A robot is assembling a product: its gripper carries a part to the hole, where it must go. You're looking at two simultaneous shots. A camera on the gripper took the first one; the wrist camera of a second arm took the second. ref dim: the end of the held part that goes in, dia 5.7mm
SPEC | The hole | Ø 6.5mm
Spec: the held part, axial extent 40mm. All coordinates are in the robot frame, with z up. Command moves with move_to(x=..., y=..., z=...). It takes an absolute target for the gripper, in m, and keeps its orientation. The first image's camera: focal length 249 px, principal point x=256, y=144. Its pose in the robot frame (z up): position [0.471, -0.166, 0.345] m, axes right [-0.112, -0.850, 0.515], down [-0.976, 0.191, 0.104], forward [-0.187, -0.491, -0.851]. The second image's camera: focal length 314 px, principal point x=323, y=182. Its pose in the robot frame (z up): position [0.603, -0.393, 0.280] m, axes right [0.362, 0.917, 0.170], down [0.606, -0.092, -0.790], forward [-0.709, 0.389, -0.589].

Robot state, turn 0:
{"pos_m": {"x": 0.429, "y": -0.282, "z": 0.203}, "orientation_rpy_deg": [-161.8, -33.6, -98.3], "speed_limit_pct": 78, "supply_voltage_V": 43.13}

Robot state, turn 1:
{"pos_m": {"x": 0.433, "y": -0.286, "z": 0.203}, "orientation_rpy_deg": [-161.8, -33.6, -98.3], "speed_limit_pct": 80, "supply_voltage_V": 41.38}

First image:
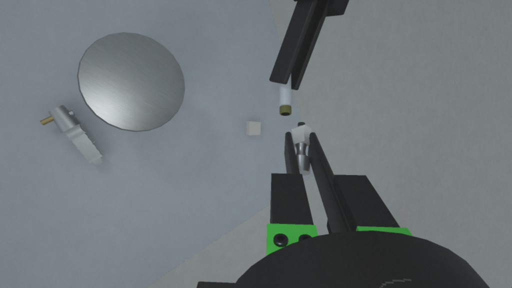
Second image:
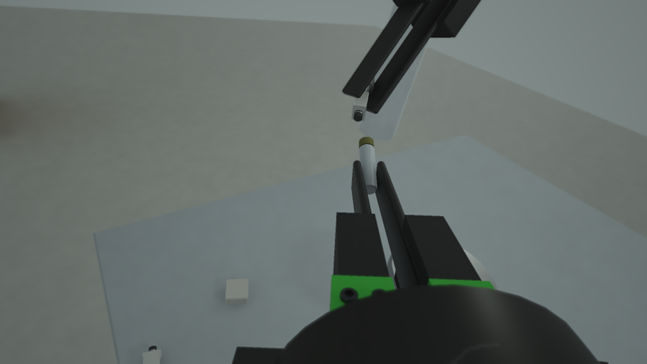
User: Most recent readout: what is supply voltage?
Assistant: 41.38 V
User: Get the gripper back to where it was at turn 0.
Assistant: move_to(x=0.429, y=-0.282, z=0.203)
